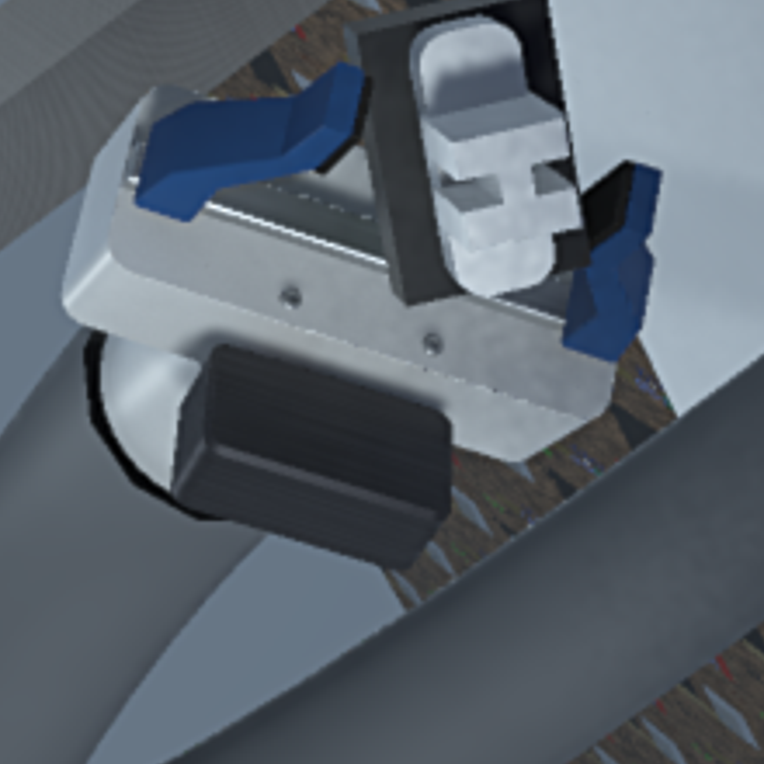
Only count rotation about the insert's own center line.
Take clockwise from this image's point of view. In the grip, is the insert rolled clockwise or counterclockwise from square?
Counterclockwise
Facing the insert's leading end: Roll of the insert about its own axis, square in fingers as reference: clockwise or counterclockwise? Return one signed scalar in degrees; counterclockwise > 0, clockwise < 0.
+31
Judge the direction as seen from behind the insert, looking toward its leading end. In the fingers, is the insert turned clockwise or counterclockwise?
Clockwise
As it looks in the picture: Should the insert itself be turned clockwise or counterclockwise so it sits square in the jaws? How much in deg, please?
31° clockwise
